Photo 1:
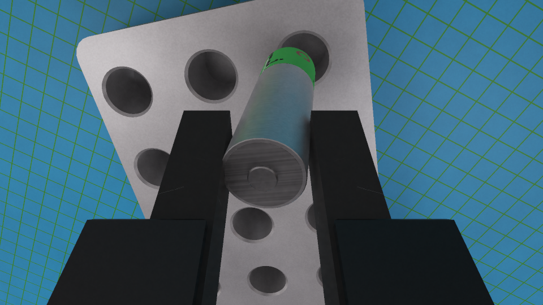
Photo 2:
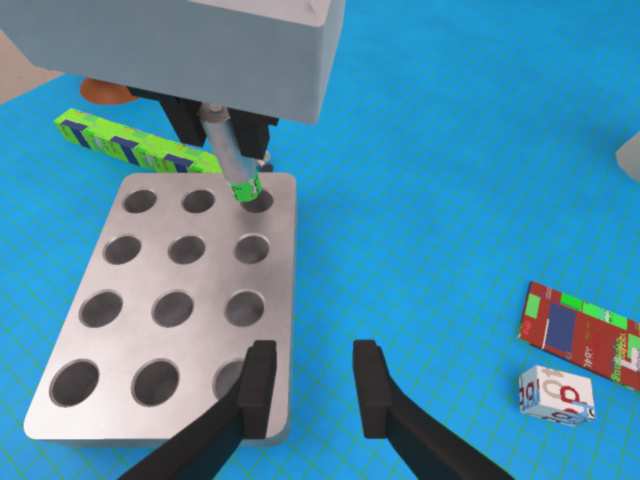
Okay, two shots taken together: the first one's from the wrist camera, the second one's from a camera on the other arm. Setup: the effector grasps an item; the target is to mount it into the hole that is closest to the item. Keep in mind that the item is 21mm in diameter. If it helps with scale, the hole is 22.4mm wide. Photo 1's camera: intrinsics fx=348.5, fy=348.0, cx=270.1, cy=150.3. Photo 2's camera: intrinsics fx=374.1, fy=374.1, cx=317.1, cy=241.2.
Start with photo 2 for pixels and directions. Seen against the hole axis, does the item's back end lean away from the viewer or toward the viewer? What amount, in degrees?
5.5° toward

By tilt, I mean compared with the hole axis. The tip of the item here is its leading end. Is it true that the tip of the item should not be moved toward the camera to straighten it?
No

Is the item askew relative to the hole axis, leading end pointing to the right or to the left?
Right
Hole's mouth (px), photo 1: (303, 60)
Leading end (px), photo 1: (289, 72)
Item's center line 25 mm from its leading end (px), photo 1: (282, 98)
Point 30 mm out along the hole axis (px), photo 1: (301, 77)
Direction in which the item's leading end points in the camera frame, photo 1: [0.13, -0.54, 0.83]
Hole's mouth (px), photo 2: (257, 199)
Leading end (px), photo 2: (246, 189)
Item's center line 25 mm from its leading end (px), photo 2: (237, 165)
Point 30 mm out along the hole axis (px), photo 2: (251, 169)
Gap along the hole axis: 12.3 mm
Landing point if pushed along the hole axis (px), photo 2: (249, 201)
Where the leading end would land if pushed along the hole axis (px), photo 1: (290, 66)

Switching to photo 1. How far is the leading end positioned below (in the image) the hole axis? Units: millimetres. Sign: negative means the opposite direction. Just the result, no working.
+2.5

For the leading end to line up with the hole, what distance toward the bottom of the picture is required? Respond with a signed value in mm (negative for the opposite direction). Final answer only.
-2.5

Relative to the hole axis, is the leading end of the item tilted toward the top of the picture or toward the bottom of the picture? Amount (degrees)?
7.0° up

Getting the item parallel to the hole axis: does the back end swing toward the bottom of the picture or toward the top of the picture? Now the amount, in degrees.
7.0° up
